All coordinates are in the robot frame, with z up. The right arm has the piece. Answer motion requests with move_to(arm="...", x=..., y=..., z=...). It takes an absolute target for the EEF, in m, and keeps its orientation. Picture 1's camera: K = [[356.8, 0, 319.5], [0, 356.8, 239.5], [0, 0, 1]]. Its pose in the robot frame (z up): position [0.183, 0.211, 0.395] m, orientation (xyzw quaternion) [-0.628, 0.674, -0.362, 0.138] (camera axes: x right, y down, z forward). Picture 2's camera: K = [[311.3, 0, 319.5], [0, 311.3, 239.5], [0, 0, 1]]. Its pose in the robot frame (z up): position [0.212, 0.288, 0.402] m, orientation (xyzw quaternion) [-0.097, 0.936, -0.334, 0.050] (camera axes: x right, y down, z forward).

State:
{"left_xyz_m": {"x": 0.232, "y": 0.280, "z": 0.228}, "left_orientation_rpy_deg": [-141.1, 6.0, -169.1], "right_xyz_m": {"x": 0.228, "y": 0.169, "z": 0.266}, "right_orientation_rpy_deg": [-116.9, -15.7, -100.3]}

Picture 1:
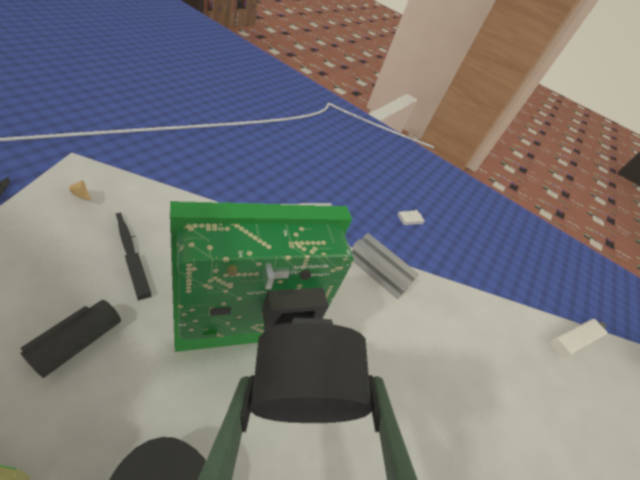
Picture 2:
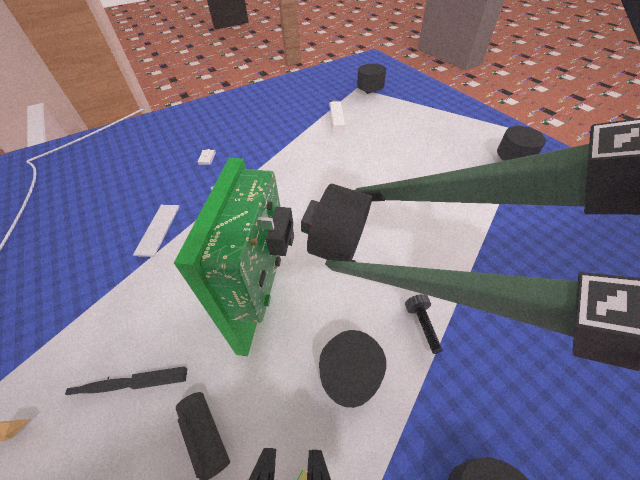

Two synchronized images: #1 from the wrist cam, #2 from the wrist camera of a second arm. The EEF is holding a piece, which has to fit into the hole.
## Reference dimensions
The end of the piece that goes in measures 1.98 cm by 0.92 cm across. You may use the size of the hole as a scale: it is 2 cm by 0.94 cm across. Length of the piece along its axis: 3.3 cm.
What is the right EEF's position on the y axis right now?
0.169 m
